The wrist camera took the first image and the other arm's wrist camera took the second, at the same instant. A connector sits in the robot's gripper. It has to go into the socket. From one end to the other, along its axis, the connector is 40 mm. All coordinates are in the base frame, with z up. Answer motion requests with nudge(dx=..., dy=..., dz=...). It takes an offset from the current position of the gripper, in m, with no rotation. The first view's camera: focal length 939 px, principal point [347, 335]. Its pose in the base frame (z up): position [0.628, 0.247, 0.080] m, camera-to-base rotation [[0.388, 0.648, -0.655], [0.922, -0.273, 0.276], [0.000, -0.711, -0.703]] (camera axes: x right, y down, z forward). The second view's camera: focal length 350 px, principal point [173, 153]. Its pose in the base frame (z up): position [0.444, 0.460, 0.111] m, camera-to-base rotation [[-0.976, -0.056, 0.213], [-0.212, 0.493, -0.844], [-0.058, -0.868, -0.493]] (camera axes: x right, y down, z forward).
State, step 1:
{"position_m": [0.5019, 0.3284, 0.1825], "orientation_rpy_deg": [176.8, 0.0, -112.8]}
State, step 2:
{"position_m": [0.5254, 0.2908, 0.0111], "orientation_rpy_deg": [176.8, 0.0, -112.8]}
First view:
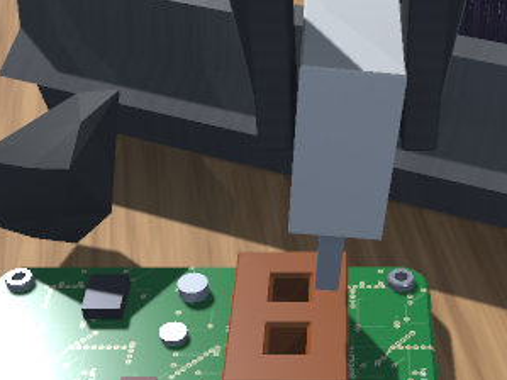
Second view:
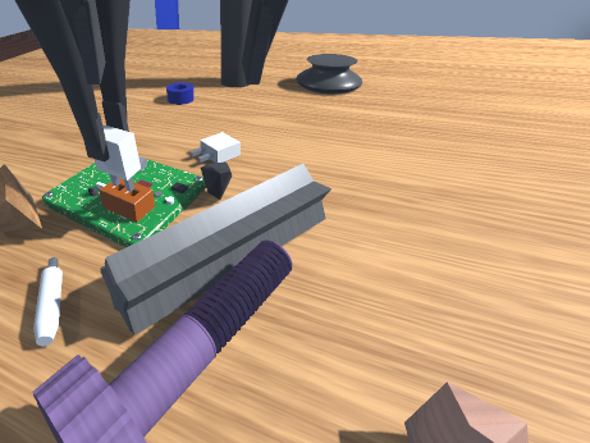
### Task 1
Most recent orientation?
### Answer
[176.8, 0.0, -112.8]
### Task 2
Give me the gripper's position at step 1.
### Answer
[0.5019, 0.3284, 0.1825]
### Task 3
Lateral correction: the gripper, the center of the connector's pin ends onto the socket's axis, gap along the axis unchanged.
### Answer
nudge(dx=0.0018, dy=-0.0075, dz=0.0000)
